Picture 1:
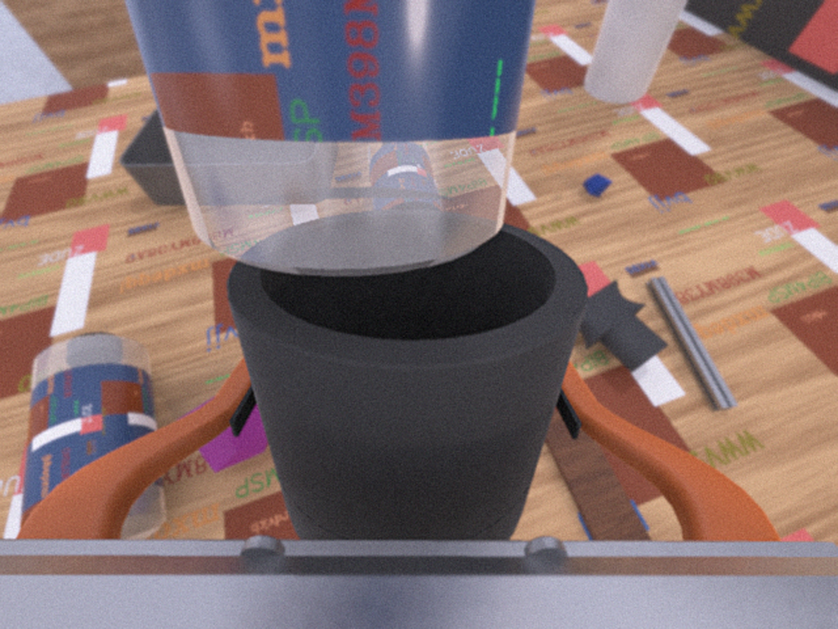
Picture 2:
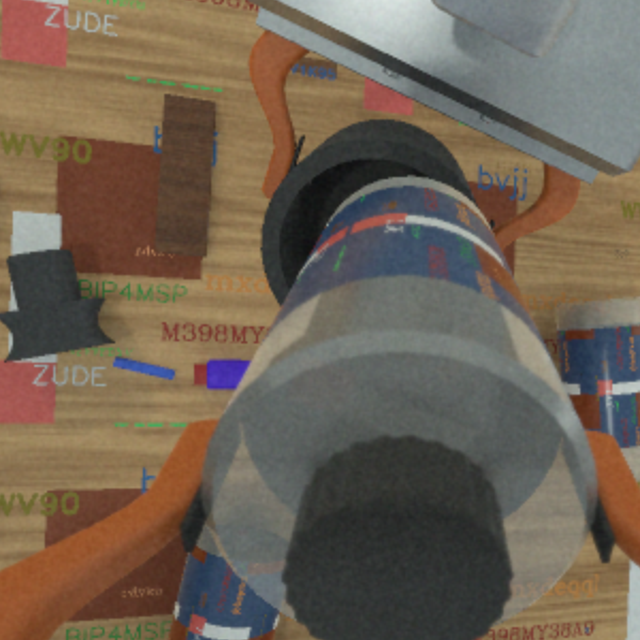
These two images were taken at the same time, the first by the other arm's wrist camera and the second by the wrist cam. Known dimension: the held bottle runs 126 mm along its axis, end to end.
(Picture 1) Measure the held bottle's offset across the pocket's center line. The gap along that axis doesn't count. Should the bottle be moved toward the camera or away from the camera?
away from the camera
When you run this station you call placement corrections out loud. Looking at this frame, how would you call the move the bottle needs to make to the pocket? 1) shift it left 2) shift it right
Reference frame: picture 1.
2
